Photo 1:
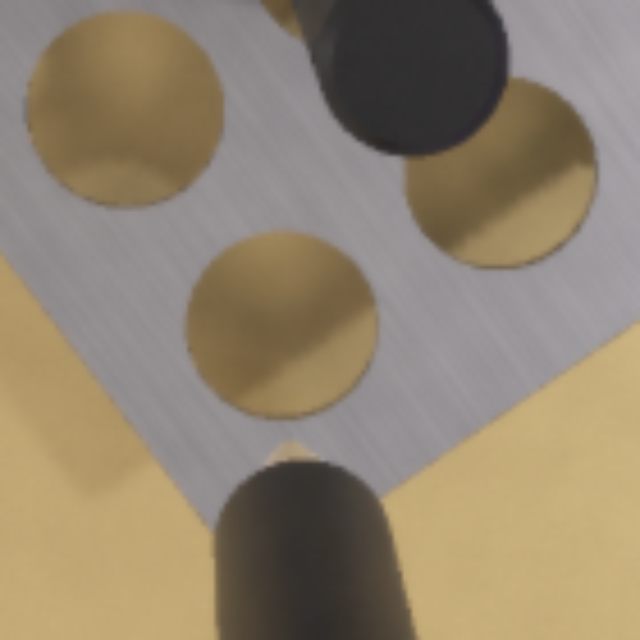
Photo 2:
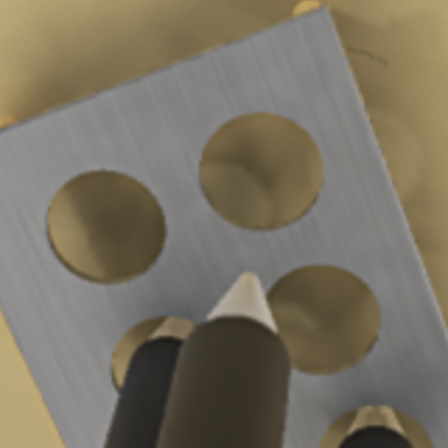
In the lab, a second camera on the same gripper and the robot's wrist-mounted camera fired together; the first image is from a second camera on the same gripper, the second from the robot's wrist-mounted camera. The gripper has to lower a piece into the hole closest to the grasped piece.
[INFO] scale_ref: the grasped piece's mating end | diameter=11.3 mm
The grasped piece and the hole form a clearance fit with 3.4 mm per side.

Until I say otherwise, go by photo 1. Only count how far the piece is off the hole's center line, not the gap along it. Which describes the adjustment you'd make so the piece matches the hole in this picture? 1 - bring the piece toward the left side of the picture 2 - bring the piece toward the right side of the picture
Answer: 2
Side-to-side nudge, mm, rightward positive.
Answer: 0.8 mm
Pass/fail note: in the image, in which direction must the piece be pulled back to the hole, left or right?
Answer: Right
